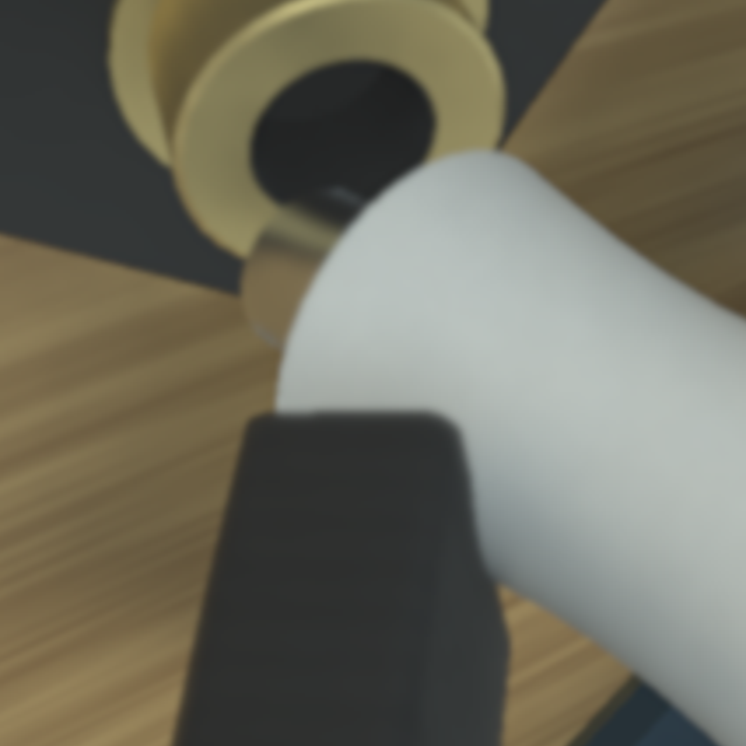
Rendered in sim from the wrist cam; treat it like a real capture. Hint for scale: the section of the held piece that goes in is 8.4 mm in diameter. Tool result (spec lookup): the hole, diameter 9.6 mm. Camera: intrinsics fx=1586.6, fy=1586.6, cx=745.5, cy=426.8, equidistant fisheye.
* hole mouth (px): (343, 141)
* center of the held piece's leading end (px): (302, 263)
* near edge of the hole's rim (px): (318, 68)
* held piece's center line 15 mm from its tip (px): (522, 393)
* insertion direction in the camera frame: [-0.41, -0.70, 0.59]
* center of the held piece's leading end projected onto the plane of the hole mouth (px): (287, 220)
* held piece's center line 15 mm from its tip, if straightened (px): (381, 479)
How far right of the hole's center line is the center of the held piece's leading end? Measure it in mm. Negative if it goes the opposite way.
-4.1
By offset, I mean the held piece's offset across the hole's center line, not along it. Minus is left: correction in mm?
4.1 mm
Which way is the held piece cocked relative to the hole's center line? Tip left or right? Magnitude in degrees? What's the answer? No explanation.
left, 29°
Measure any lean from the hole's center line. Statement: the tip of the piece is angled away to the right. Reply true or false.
false
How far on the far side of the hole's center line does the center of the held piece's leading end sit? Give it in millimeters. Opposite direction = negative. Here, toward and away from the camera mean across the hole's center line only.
3.5
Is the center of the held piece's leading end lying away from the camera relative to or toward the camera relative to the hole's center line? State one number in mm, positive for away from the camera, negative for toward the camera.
3.5
